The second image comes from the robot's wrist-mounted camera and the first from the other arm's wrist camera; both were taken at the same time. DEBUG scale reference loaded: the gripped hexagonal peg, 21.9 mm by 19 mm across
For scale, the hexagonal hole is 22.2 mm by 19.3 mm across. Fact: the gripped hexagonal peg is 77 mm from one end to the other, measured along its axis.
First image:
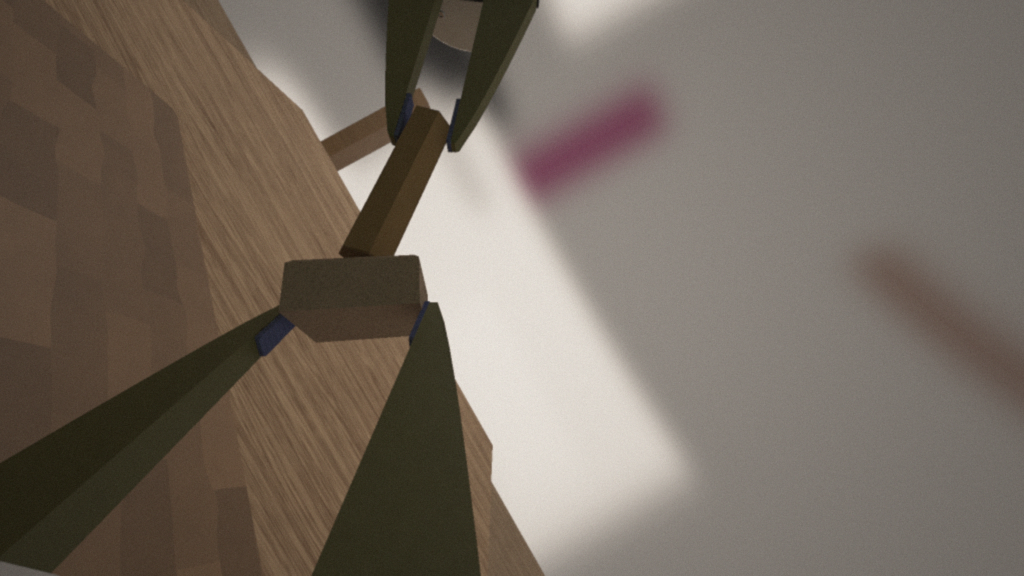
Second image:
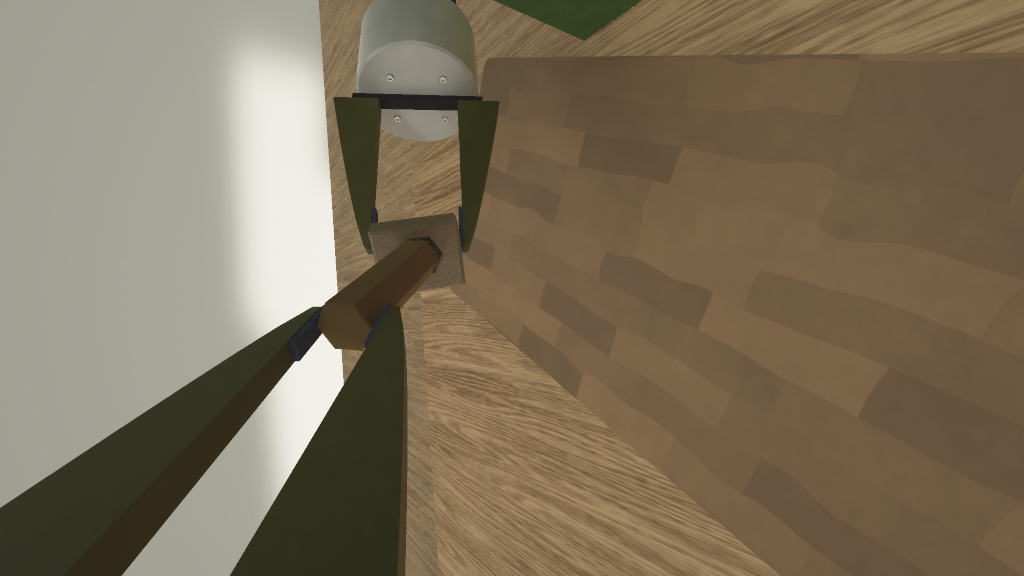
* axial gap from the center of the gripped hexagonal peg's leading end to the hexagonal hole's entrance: 5.3 mm
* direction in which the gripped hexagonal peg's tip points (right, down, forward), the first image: [-0.28, 0.88, -0.40]
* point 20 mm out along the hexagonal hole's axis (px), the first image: [361, 231]
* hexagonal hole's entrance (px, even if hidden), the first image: [359, 274]
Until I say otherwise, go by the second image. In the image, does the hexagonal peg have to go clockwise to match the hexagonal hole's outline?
No.
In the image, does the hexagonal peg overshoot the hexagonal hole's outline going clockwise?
Yes.
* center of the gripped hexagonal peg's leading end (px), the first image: [362, 261]
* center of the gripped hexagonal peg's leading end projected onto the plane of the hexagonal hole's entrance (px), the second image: [419, 254]
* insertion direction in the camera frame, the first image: [0.10, 0.92, -0.39]
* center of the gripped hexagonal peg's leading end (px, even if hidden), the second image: [419, 257]
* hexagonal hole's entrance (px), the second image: [421, 256]
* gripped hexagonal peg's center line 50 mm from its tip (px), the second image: [377, 296]
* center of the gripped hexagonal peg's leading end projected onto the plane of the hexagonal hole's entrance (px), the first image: [362, 273]
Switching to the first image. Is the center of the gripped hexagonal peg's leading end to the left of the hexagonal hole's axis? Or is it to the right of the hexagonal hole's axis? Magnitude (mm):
right, 1.0 mm
